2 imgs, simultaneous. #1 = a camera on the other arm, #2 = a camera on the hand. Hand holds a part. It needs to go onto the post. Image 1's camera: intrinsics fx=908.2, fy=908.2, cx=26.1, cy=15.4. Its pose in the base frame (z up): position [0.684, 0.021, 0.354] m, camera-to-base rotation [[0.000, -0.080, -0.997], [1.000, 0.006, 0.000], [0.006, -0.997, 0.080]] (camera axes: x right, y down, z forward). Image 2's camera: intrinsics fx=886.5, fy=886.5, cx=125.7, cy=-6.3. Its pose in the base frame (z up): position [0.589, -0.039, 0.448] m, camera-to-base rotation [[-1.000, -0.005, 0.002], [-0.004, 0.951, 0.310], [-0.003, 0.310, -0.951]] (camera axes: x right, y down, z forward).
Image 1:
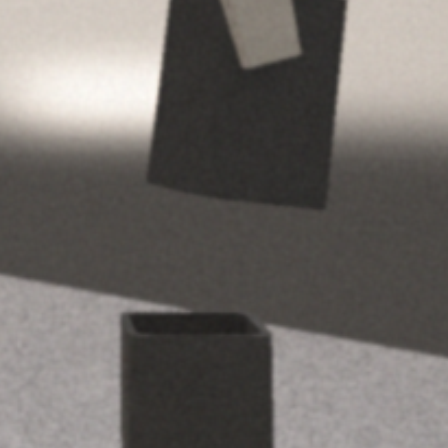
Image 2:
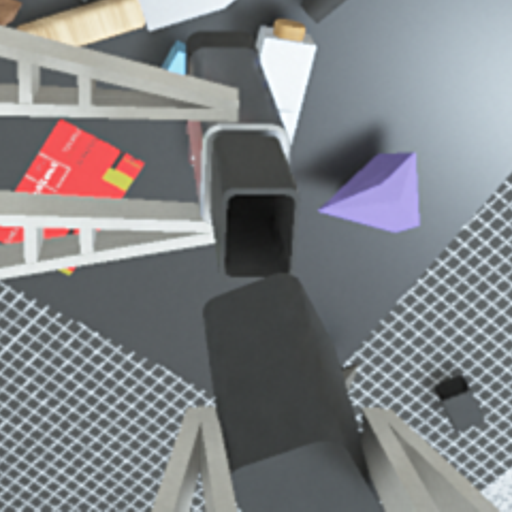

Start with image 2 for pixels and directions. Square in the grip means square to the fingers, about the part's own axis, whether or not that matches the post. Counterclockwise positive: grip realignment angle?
-26°
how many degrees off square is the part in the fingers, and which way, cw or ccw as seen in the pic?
26° ccw
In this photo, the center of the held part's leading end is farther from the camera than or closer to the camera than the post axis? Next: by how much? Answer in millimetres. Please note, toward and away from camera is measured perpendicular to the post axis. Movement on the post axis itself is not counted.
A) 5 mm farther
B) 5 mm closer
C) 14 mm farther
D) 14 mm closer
A
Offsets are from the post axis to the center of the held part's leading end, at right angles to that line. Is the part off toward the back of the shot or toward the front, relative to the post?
Toward the back
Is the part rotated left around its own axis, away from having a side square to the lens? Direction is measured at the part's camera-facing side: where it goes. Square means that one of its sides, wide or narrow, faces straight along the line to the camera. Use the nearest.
yes
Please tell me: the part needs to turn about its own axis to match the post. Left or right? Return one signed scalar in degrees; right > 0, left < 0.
26
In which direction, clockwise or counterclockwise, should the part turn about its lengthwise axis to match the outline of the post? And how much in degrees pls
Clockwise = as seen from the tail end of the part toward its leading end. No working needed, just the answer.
clockwise, 26 degrees
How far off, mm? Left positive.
2 mm
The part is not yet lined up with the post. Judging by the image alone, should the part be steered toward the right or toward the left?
Toward the right
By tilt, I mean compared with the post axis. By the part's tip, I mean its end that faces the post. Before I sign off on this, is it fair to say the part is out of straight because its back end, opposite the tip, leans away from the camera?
Yes
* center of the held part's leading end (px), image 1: (234, 196)
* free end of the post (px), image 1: (192, 323)
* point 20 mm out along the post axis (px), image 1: (190, 162)
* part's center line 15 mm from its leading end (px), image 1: (248, 78)
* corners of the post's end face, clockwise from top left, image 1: (118, 311), (250, 311), (276, 336), (128, 336)
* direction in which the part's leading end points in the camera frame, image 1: [-0.14, 0.98, -0.11]
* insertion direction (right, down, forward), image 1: [0.00, 1.00, -0.08]
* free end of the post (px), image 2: (259, 236)
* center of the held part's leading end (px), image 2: (269, 330)
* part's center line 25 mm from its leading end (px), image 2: (305, 491)
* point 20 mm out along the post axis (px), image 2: (279, 317)
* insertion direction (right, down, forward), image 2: [0.00, -0.30, 0.95]
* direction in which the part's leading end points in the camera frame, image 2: [-0.03, -0.44, 0.90]
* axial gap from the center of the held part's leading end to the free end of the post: 16 mm
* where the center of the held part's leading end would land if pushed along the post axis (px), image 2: (255, 265)
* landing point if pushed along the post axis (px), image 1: (237, 324)
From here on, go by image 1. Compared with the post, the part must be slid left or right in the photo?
Left
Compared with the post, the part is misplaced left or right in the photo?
Right
